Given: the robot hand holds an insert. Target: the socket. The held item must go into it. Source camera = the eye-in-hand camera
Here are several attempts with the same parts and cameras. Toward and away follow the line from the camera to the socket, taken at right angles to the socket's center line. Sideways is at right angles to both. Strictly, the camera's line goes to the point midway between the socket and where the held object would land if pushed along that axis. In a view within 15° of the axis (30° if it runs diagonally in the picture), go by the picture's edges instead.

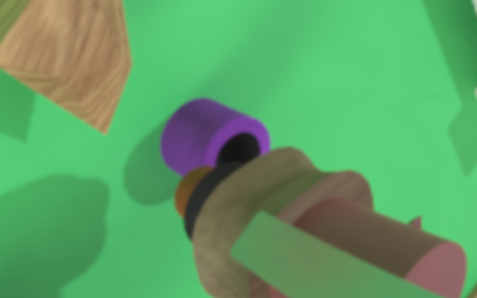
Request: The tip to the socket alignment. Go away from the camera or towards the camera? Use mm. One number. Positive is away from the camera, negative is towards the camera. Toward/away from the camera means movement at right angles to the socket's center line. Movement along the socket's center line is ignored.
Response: +9.9

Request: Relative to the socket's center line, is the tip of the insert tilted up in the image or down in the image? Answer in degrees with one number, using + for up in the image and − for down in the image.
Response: -1.6

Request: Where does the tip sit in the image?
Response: (197, 192)

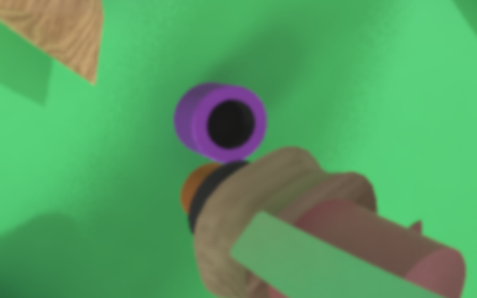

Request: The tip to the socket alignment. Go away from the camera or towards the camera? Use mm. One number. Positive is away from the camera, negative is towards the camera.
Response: +9.4

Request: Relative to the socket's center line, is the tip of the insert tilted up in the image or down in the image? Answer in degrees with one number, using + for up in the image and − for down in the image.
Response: +4.8

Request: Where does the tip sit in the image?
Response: (204, 189)

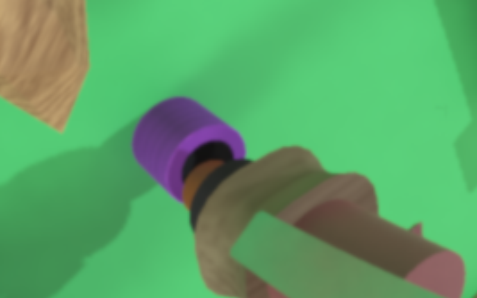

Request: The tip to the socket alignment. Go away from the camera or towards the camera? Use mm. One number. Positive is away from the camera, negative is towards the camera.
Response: -0.1

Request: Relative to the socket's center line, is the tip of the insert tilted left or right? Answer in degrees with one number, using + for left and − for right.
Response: +5.6

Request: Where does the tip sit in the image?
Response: (206, 186)

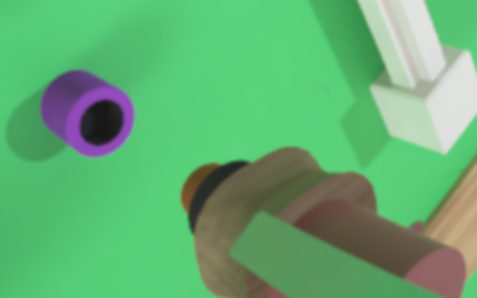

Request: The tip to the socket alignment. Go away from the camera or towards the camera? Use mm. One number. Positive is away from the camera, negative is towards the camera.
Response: 0.0

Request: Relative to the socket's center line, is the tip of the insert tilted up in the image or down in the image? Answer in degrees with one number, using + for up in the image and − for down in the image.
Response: 0.0

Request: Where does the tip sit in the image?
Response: (204, 189)

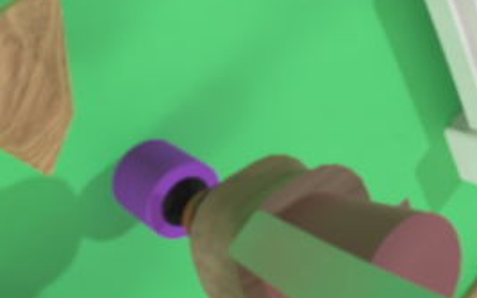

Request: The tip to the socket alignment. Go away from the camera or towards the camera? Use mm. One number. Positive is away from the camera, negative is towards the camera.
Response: +3.5

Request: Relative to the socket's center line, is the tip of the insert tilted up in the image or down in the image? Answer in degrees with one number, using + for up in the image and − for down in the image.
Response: -7.6

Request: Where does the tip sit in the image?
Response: (207, 216)

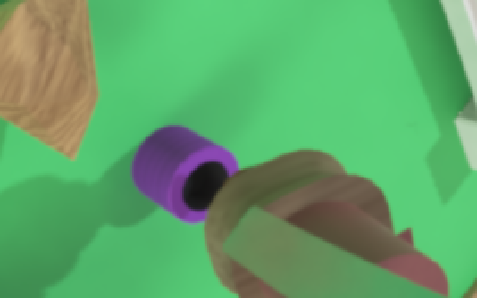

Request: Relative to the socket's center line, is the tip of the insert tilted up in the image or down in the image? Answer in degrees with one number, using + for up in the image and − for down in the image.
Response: +7.2

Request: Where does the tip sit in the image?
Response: (247, 192)

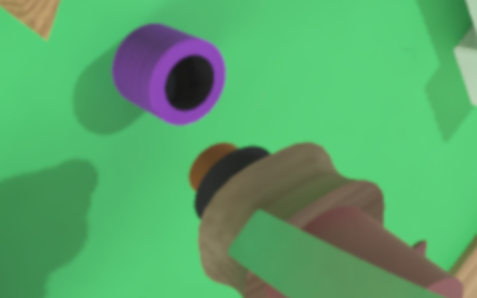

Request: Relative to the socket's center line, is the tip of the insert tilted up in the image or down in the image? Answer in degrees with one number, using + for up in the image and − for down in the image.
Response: +9.0

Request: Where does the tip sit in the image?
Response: (213, 167)

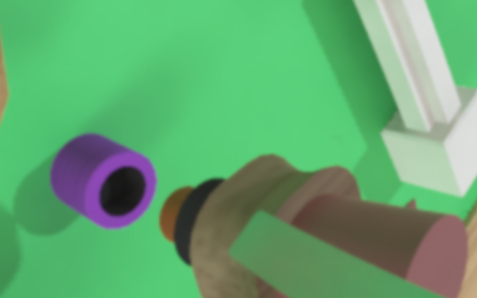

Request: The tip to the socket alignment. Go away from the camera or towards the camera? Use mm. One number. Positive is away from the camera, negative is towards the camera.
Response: +2.3

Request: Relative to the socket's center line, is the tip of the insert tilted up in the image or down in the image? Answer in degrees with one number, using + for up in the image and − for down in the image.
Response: -6.8

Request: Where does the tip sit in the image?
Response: (180, 214)
